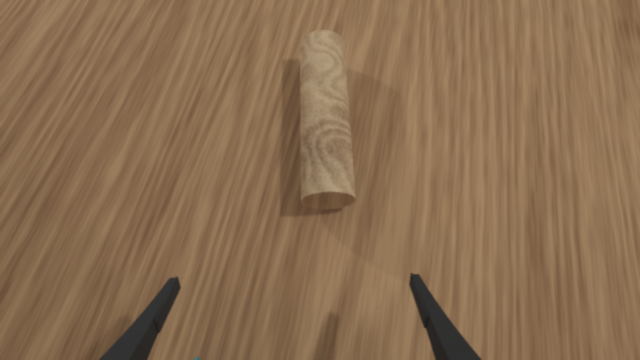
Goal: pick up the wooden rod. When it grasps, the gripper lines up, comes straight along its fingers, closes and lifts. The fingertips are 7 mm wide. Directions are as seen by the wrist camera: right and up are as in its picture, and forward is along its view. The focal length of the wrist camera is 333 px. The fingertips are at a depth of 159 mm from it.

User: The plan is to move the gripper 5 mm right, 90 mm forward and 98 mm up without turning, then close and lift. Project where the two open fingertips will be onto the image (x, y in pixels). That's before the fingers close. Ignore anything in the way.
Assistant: (237, 113) and (384, 112)

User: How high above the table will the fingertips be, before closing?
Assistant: 13 mm

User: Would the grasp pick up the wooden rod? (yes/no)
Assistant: yes

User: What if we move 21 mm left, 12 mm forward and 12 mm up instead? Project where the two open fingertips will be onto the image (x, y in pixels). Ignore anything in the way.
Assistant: (148, 251) and (363, 248)

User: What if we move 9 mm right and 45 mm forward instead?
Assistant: (226, 259) and (405, 256)

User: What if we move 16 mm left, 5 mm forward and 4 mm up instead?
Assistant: (151, 269) and (374, 266)
